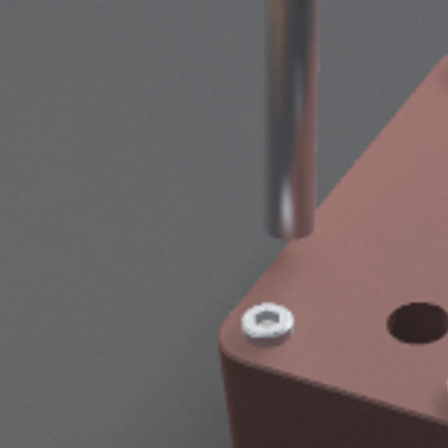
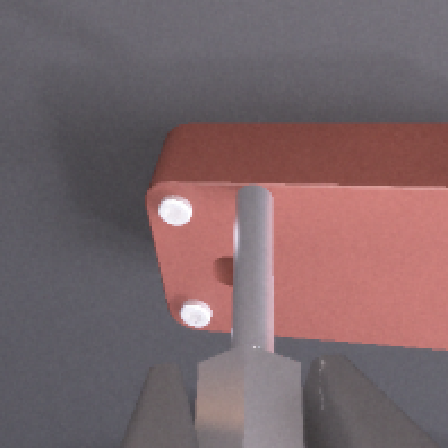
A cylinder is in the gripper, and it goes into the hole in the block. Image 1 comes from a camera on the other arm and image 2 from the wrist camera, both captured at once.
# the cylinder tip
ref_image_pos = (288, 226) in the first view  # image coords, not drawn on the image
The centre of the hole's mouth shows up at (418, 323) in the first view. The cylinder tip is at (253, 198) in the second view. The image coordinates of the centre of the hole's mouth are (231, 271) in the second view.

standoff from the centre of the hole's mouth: 3 mm
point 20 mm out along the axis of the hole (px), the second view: (211, 358)
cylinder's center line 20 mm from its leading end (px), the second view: (252, 289)
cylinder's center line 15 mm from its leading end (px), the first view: (290, 103)

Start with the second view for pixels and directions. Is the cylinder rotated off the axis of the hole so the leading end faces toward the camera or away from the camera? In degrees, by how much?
0°
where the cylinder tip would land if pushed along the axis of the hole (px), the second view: (255, 187)
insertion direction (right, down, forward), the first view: [0.03, 0.63, 0.77]
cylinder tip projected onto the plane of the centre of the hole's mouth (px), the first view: (291, 245)
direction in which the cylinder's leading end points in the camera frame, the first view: [-0.06, 0.70, 0.71]

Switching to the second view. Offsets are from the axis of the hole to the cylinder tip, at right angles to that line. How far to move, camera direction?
20 mm away from the camera.

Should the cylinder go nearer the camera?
No
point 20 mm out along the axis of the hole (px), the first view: (410, 168)

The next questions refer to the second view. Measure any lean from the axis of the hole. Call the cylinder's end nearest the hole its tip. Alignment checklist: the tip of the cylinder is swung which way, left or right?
left

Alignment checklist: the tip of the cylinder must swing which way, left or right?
right
